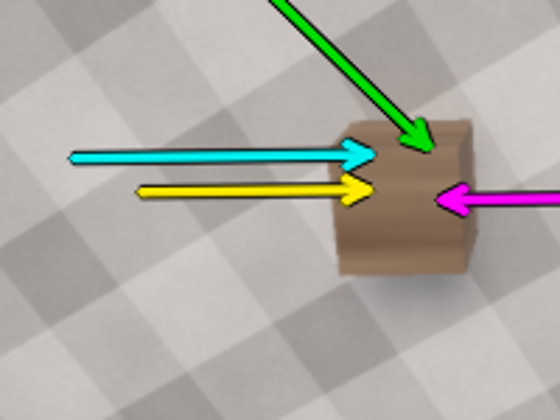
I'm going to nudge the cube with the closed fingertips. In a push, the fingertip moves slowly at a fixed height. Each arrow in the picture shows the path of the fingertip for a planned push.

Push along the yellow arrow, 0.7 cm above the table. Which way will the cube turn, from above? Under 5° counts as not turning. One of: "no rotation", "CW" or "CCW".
no rotation
